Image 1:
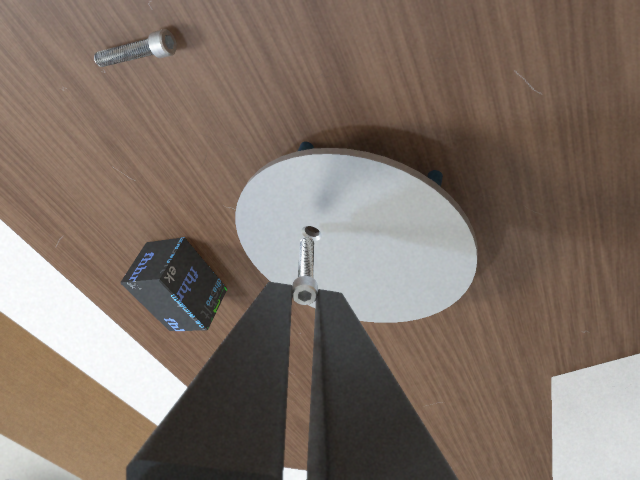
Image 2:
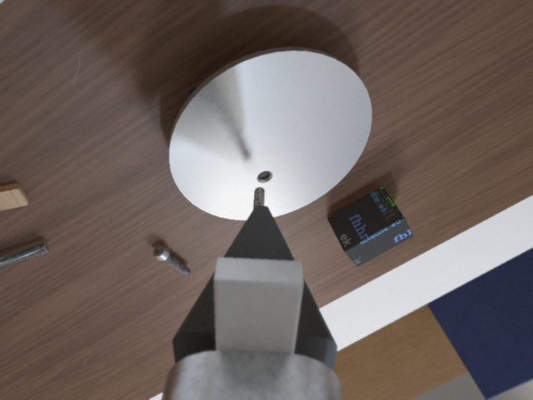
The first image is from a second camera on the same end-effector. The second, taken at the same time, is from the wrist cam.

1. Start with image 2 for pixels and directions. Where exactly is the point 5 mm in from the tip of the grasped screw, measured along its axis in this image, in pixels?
(259, 197)
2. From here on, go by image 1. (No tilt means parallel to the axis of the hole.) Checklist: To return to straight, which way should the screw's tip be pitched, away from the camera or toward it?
The tip should be pitched 20° toward the camera.
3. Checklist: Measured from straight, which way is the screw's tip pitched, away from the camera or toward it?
The tip is pitched 20° away from the camera.
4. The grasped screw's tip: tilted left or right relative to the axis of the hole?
Left
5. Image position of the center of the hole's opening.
(311, 233)
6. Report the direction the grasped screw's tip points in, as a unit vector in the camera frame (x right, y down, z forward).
[0.01, -0.56, 0.83]
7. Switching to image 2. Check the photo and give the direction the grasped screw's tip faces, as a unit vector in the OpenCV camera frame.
[0.01, -0.56, 0.83]
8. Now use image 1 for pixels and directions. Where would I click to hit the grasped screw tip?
(307, 242)
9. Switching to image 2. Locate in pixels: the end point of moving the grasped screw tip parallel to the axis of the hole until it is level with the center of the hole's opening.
(254, 178)
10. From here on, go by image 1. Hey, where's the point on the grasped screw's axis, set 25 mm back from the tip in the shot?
(305, 287)
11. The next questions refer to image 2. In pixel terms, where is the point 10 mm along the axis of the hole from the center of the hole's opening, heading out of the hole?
(271, 192)
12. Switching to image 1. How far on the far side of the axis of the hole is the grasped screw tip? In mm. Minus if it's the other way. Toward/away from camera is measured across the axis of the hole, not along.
-4.8
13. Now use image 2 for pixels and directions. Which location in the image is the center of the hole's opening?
(264, 177)
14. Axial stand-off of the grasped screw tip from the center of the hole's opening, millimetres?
8.4 mm
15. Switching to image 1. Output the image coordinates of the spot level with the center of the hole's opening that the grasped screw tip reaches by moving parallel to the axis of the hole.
(313, 225)
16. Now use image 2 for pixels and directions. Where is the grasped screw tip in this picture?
(259, 191)
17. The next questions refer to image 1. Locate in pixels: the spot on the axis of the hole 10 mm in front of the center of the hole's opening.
(303, 254)
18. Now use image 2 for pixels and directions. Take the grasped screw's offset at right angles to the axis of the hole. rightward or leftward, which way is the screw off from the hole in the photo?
leftward
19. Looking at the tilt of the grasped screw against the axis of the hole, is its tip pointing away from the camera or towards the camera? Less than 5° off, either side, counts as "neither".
Away
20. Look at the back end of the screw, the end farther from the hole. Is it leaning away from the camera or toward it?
Toward it
